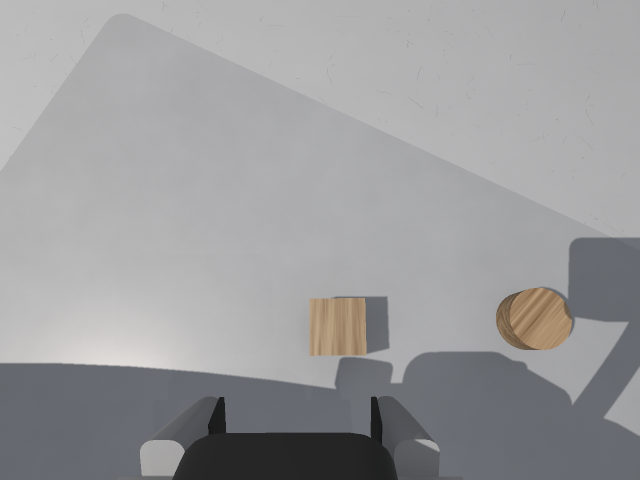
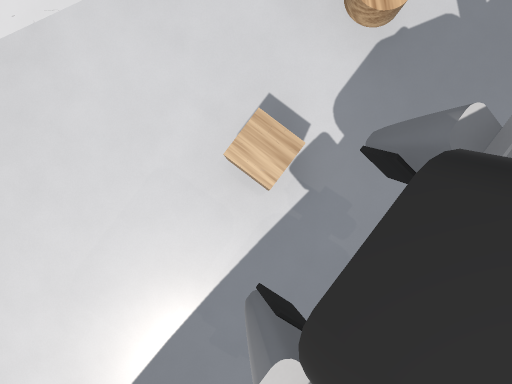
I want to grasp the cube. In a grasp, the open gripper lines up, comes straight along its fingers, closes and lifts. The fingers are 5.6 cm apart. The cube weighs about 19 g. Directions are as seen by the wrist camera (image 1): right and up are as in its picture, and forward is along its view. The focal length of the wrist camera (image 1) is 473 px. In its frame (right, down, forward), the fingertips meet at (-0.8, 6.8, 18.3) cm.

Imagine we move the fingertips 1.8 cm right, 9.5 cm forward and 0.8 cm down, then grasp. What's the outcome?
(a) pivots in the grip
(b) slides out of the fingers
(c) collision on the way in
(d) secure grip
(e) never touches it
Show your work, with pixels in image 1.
Open fingertips: (288, 370) and (383, 369)
Their height above the table: 1.2 cm
Way in: clear.
Between the pads: nothing. They close 0.1 cm to the side of it.
Answer: e

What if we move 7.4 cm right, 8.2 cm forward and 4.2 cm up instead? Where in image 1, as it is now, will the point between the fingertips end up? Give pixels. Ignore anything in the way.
(437, 286)

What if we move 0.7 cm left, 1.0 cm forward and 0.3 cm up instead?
(282, 398)
